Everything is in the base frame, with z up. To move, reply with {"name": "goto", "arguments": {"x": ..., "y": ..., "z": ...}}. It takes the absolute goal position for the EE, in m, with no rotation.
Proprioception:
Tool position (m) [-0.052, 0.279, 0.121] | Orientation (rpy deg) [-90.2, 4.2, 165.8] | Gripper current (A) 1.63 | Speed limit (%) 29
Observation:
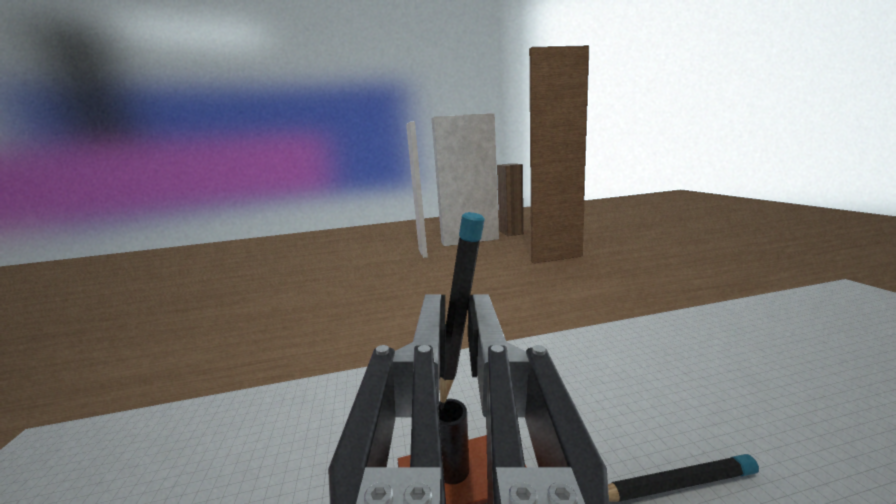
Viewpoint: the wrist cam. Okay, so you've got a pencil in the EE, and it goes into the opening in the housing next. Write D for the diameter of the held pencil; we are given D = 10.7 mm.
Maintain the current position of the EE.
{"name": "goto", "arguments": {"x": -0.052, "y": 0.279, "z": 0.121}}
